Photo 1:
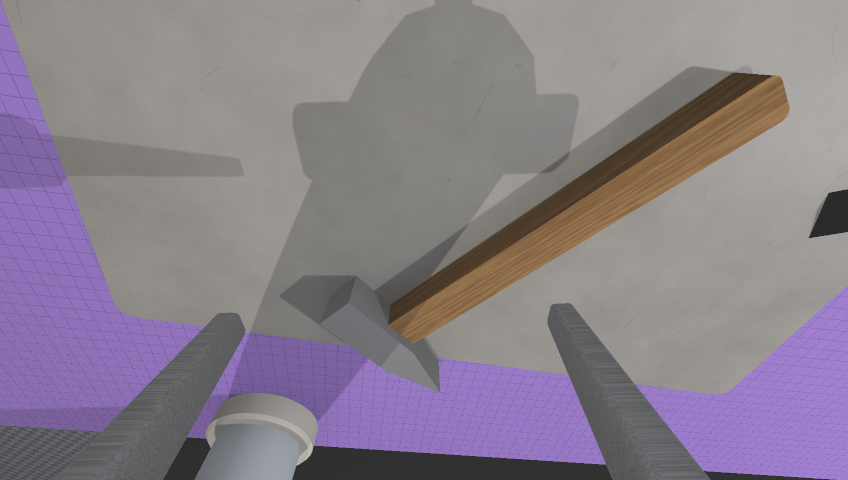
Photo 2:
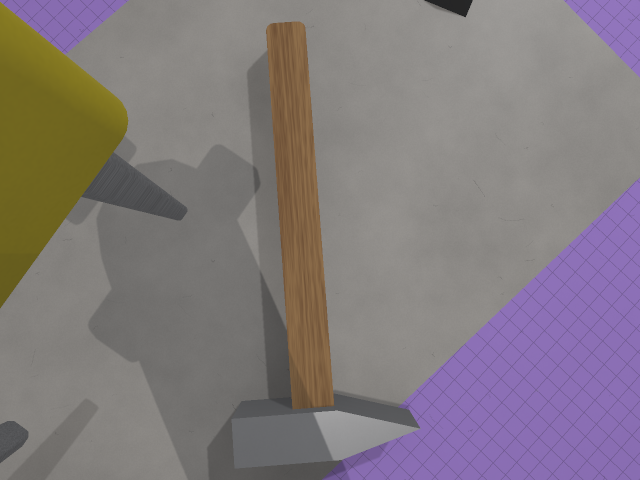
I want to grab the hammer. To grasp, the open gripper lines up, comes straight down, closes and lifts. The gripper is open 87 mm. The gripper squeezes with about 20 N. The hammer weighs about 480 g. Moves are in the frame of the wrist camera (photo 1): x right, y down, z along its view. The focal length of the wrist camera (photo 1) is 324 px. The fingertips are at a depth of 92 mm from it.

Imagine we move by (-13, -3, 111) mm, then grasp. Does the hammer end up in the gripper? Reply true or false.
false

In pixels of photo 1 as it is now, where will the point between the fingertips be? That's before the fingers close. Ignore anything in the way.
(390, 270)

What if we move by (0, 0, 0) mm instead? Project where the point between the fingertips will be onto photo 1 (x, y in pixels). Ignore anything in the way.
(394, 319)

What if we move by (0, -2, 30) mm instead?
(401, 293)

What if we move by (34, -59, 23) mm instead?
(495, 137)

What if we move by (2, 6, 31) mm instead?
(408, 313)
